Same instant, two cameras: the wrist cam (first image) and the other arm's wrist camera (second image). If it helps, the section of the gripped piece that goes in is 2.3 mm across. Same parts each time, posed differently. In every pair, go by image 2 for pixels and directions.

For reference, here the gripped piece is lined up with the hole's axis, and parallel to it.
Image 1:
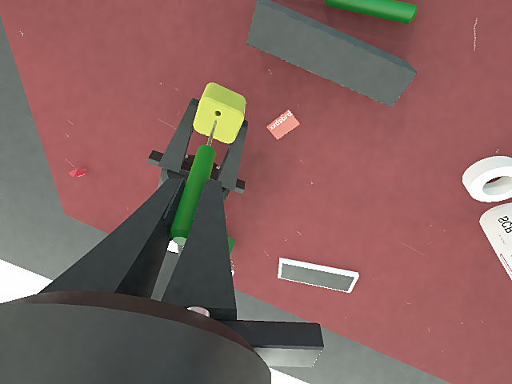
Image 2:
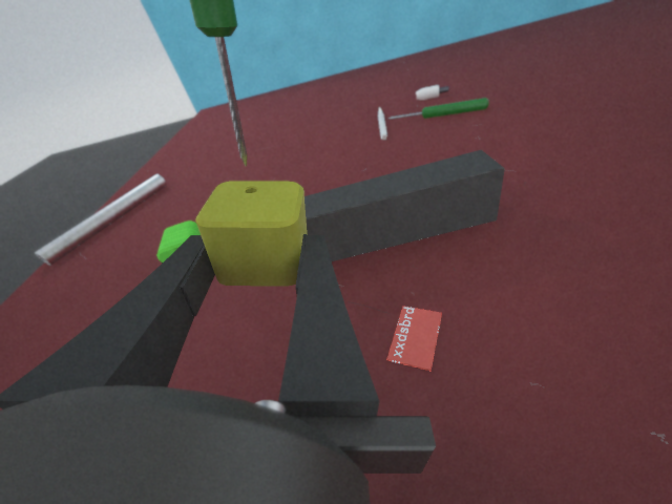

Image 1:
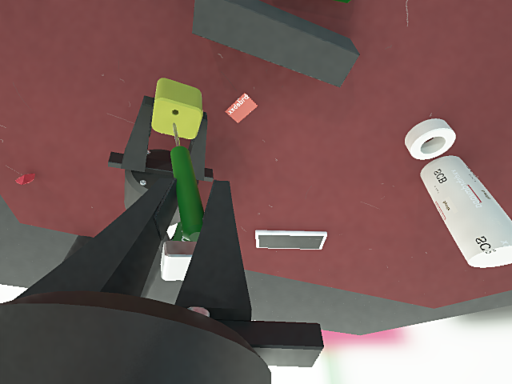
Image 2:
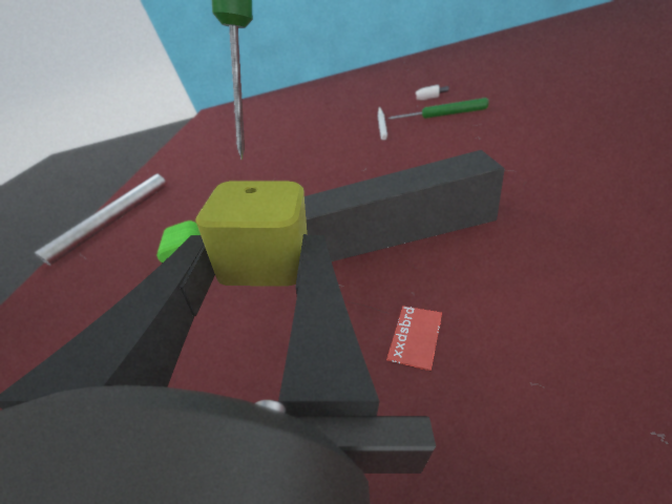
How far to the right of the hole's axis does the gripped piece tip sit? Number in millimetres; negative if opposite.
-1
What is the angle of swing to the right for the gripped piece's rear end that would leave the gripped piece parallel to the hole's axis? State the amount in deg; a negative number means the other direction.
-8
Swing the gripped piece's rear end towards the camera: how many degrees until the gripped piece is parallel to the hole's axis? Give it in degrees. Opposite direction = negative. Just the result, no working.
9
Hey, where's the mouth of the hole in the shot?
(250, 189)
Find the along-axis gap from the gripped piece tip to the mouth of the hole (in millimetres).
11

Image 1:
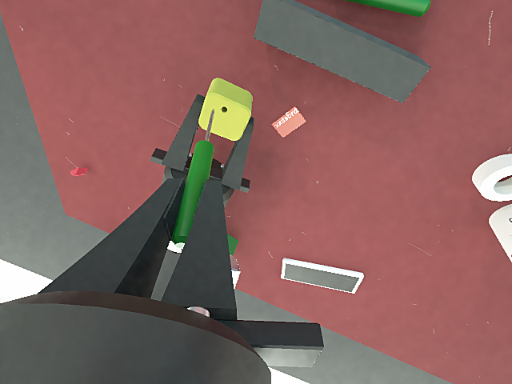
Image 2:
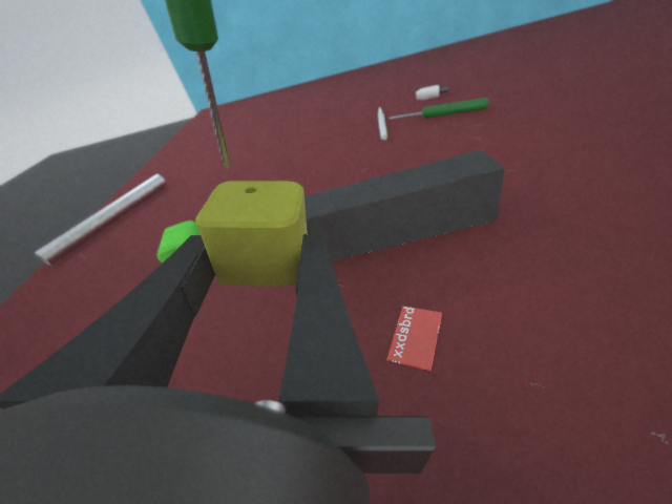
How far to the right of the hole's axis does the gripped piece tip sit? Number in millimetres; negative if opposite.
-6
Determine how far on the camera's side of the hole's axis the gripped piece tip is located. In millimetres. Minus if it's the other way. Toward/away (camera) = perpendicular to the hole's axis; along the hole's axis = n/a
-3
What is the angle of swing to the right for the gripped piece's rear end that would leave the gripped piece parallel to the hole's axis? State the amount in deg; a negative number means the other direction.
-1
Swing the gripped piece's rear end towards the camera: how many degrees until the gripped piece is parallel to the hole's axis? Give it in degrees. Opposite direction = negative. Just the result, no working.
-7
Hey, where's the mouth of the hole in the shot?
(250, 189)
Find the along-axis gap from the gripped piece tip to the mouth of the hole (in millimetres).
6

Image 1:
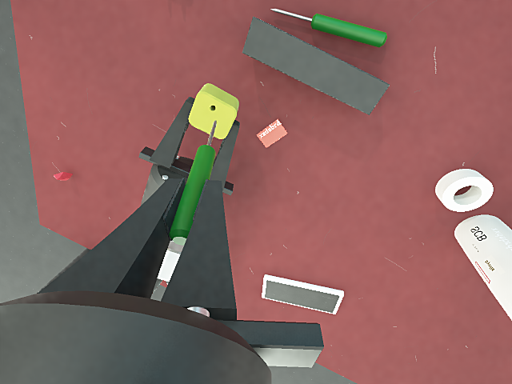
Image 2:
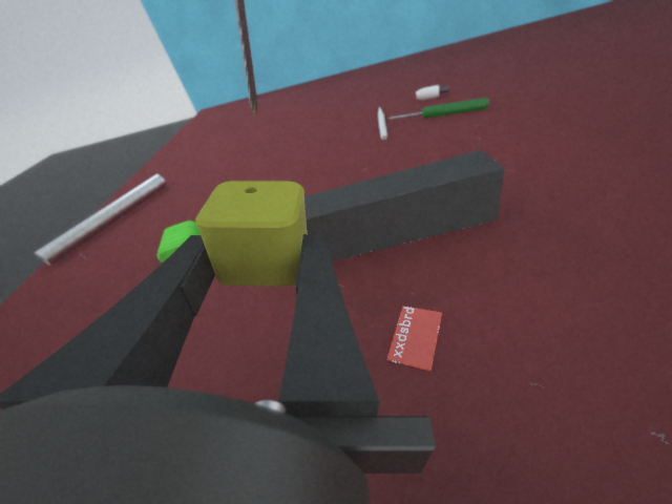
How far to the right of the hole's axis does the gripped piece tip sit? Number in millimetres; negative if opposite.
6
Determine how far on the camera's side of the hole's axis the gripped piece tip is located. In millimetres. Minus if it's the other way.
-1
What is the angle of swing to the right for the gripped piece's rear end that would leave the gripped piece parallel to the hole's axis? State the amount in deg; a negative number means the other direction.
-1
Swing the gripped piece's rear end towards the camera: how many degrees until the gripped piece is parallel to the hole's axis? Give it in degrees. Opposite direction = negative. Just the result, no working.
-8
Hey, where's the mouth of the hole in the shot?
(250, 189)
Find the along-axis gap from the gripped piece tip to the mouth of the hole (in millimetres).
23
